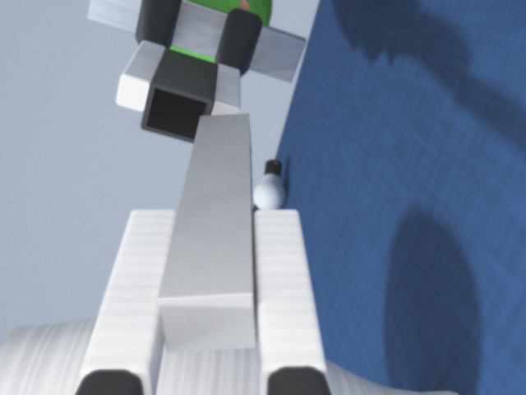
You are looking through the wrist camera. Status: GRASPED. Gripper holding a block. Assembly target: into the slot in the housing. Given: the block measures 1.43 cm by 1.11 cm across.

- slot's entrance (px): (177, 114)
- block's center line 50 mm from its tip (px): (218, 218)
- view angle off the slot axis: 24 degrees

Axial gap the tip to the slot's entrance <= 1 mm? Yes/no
yes
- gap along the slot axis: 0.5 mm
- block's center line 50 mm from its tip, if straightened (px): (221, 232)

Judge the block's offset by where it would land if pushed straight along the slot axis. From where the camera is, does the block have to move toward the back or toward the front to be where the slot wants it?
front

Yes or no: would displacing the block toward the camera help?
Yes

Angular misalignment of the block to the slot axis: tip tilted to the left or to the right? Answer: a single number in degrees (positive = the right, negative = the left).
1

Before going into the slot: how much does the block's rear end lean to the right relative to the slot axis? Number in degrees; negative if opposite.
-1

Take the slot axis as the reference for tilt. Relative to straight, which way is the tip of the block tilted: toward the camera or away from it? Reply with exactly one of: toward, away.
away

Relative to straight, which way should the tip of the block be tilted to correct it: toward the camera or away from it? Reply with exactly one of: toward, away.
toward

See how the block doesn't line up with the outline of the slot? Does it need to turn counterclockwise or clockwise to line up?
clockwise

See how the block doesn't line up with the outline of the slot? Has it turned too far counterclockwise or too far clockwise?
counterclockwise
